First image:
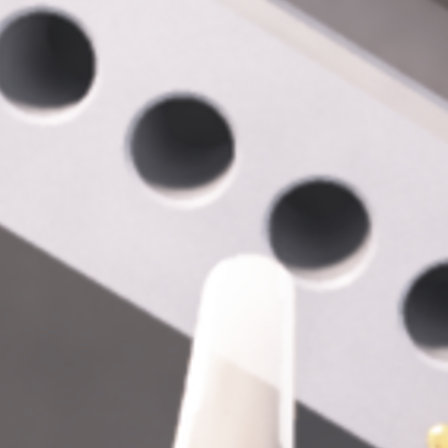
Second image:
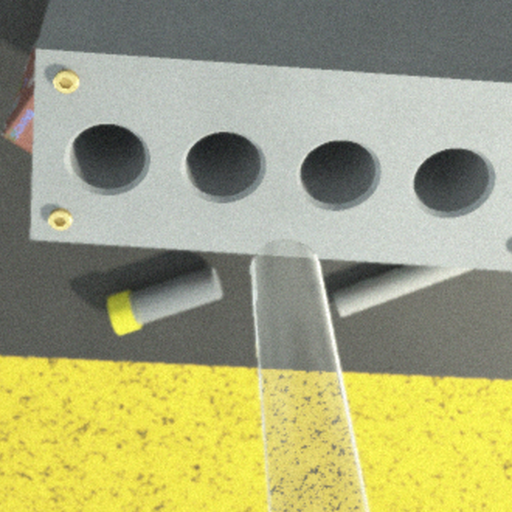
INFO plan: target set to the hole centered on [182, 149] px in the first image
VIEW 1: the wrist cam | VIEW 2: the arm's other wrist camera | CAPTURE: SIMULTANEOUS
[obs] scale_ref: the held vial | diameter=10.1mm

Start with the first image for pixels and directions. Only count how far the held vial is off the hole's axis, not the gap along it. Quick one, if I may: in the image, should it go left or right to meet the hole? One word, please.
left
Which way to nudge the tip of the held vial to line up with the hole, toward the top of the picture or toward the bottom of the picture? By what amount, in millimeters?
Up, 11.2 mm
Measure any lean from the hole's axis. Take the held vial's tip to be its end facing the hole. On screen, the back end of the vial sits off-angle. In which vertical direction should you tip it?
Up
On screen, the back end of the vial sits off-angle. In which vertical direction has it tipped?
Down
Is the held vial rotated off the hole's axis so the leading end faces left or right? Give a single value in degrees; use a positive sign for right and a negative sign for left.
0
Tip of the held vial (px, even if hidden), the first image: (250, 295)
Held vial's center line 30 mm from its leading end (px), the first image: (239, 407)
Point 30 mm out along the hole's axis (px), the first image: (159, 192)
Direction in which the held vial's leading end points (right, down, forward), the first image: [-0.01, -0.26, 0.96]
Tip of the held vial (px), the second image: (284, 265)
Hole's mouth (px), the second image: (338, 175)
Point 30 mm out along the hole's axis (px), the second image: (373, 283)
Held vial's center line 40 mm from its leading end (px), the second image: (313, 477)
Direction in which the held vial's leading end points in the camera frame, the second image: [0.05, -0.33, 0.94]
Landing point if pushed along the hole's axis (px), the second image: (262, 149)
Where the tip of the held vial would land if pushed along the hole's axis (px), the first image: (260, 233)
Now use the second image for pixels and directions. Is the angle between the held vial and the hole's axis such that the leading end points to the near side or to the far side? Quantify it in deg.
Far side, 6°
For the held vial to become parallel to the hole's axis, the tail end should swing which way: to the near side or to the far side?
Far side
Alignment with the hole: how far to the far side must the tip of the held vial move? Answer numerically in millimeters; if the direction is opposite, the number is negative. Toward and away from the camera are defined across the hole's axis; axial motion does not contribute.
9.0
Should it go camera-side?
No.
